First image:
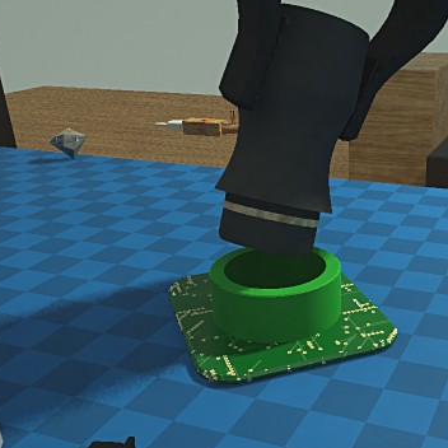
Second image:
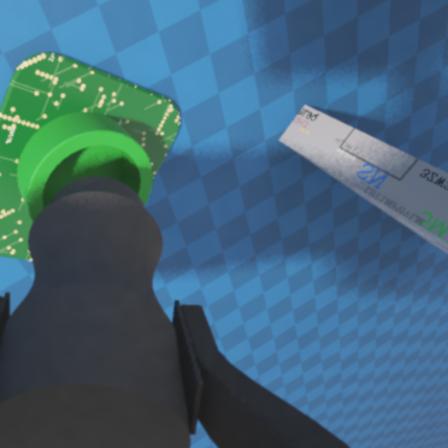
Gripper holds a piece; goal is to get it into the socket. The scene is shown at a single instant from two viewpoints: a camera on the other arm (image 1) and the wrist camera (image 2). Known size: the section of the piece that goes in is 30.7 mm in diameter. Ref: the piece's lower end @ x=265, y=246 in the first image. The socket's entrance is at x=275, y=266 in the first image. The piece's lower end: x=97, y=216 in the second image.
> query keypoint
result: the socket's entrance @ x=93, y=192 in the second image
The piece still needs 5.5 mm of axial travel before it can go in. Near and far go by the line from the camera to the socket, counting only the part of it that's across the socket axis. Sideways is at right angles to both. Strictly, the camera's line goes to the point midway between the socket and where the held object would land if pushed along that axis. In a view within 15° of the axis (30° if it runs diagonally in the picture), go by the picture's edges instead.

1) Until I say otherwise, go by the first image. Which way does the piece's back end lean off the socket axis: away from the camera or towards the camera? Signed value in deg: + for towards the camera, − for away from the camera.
-16
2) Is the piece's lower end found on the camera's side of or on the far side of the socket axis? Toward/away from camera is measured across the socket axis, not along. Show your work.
The first image: tip at x=265, y=246, socket at x=275, y=266
The second image: tip at x=97, y=216, socket at x=93, y=192
Let g be the gap along the axis, d the offset away from the first image's camera, and s the offset to the right in the first image
s ≈ -2.9 mm
In the first image it looks 6.8 mm out along the axis: 0.91 g + 0.4 d = 6.8
In the second image it looks -3.0 mm across the axis (right is positive): -0.93 d - 0.38 s = -3.0
Solving: g = 5.5 mm, d = 4.4 mm
Answer: far side
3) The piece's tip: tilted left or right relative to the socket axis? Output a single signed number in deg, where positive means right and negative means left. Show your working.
Tip at x=265, y=246
50 mm back along its center line: x=296, y=89
If it were straight, that would be at x=253, y=85
The difference has a component of 43.4 px right
At about 3.34 px/mm, that's 43.4 / 3.34 = 13.0 mm
Its back end leans asin(13.0 / 50) = 15° that way, so its tip points left
Answer: -15
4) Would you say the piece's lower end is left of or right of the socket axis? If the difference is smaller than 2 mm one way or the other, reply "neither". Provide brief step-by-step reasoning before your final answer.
Tip at x=265, y=246, socket at x=275, y=266
Gap along the axis ≈ 5.5 mm
Pushed straight in, it lands at x=266, y=261
Its miss has a component of 8.9 px left
Scale that way ≈ 3.1 px/mm
Offset = 8.9 / 3.1 = 2.9 mm
Answer: left
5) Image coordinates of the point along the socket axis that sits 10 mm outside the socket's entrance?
x=273, y=237
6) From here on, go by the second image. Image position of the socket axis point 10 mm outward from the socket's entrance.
x=104, y=209
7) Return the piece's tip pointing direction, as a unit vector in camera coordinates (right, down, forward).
[0.00, -0.55, 0.84]
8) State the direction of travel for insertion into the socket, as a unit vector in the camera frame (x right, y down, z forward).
[-0.37, -0.49, 0.79]
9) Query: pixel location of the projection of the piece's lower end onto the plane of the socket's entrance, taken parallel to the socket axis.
x=91, y=206
